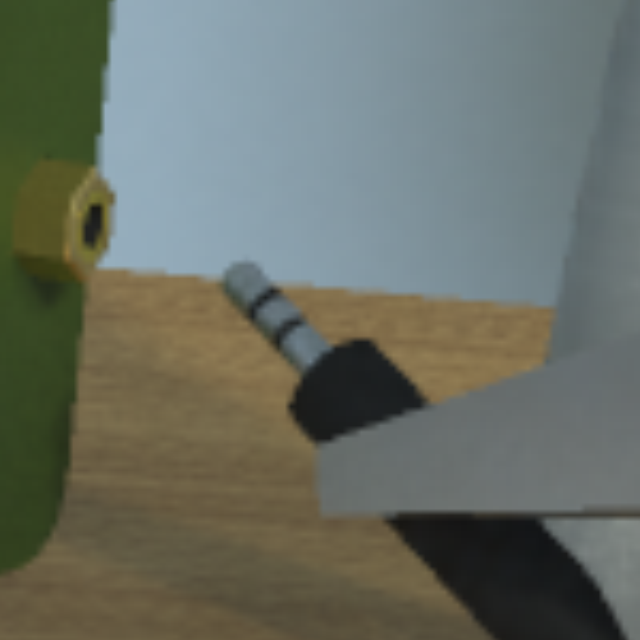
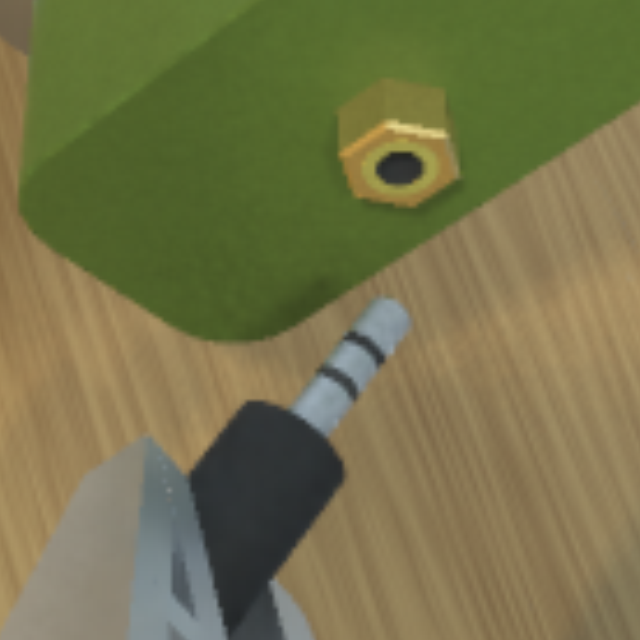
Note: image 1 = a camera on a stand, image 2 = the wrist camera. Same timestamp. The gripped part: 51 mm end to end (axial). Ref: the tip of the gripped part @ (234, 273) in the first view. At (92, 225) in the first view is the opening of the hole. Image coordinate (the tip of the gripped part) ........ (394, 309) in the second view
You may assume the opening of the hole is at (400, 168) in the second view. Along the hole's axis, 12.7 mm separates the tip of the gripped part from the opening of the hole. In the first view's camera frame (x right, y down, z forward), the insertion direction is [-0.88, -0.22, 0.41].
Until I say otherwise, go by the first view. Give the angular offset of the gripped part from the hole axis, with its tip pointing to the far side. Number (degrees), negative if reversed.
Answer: 15
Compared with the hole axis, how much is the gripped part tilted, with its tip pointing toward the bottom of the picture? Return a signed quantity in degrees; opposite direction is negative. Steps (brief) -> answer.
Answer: Tip at (234, 273)
30 mm back along its center line: (451, 509)
If it were straight, that would be at (575, 328)
The difference has a component of 197.4 px toward the bottom of the picture
At about 12.66 px/mm, that's 197.4 / 12.66 = 15.6 mm
Its tail end leans asin(15.6 / 30) = 31° that way, so its tip points toward the top of the picture
Final answer: -31
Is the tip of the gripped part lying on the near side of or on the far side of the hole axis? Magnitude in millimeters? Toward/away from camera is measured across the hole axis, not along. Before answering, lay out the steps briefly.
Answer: The first view: tip at (234, 273), hole at (92, 225)
The second view: tip at (394, 309), hole at (400, 168)
Let g be the gap along the axis, d the offset away from the first view's camera, and s the offset downward in the first view
s ≈ 2.0 mm
In the first view it looks 12.1 mm out along the axis: 0.92 g + 0.4 d = 12.1
In the second view it looks -1.1 mm across the axis (right is positive): 0.5 d - 0.87 s = -1.1
Solving: g = 12.6 mm, d = 1.3 mm
Final answer: 1.3 mm to the far side
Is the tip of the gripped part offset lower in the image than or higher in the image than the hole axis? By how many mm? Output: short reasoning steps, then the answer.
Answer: Tip at (234, 273), hole at (92, 225)
Gap along the axis ≈ 12.7 mm
Pushed straight in, it lands at (94, 250)
Its miss has a component of 24.4 px toward the bottom of the picture
Scale that way ≈ 12.35 px/mm
Offset = 24.4 / 12.35 = 2.0 mm
Final answer: 2.0 mm lower
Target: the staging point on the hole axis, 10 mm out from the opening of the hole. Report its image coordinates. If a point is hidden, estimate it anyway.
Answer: (203, 243)
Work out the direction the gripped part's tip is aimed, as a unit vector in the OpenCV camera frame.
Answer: [-0.55, -0.71, 0.44]
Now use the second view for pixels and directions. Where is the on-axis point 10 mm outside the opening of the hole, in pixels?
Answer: (407, 263)
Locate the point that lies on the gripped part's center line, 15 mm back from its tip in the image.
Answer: (283, 455)
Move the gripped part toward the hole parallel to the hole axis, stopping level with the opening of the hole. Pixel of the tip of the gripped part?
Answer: (386, 187)
